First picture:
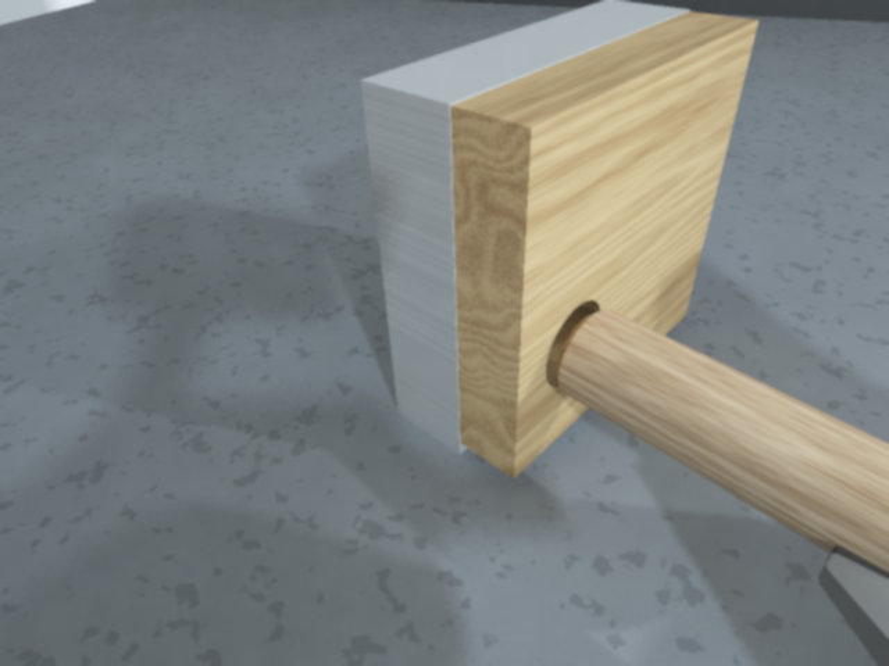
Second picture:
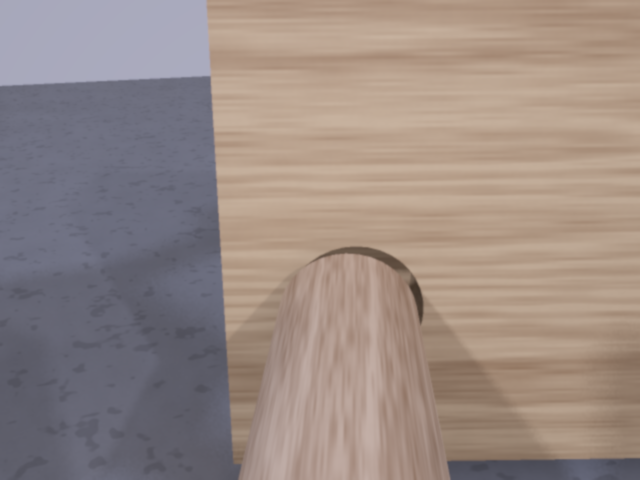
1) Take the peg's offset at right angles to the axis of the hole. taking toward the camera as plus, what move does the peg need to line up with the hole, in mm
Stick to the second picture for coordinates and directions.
-1.1 mm

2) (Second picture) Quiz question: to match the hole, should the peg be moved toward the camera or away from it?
Away from it

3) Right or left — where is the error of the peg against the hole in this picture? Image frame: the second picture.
Left

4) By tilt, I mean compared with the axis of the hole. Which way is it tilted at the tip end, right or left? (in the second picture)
right

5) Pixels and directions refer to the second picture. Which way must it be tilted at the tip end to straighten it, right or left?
left

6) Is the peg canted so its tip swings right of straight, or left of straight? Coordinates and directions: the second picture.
Right
